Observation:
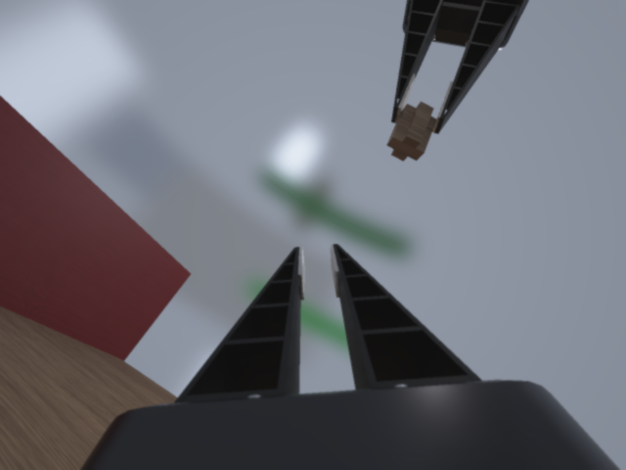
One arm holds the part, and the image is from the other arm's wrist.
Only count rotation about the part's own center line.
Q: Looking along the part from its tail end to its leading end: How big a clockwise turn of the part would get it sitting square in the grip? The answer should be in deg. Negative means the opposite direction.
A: 18
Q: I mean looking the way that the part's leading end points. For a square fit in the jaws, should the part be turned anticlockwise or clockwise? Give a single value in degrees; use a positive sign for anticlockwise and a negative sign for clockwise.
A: -18
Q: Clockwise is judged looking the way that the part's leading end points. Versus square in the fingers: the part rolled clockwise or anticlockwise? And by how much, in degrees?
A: anticlockwise, 18°
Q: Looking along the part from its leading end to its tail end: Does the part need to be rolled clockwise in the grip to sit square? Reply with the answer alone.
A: no
